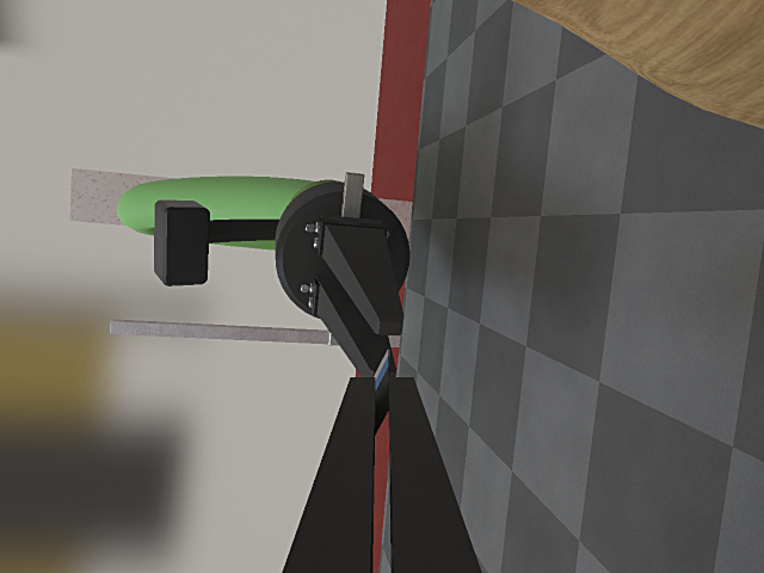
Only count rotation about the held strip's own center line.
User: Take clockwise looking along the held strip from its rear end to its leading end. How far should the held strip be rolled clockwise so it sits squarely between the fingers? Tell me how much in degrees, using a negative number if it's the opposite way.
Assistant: -24
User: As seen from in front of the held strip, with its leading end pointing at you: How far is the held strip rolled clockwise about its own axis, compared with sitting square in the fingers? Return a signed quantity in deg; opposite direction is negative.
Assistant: -24
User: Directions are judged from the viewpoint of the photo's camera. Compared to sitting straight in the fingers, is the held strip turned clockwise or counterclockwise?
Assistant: Clockwise
